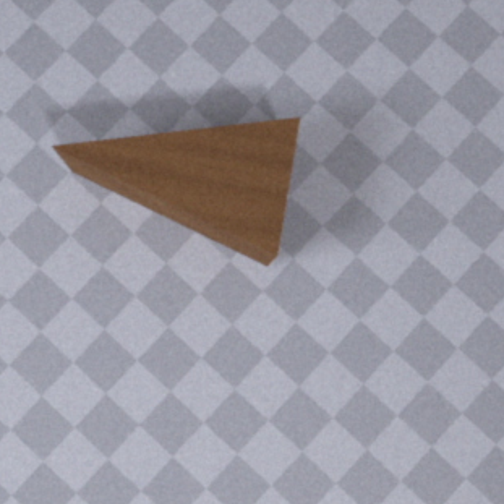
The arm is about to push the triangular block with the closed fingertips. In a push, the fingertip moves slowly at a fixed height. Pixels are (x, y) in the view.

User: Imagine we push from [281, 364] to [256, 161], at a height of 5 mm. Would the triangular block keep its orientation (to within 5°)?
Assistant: No.
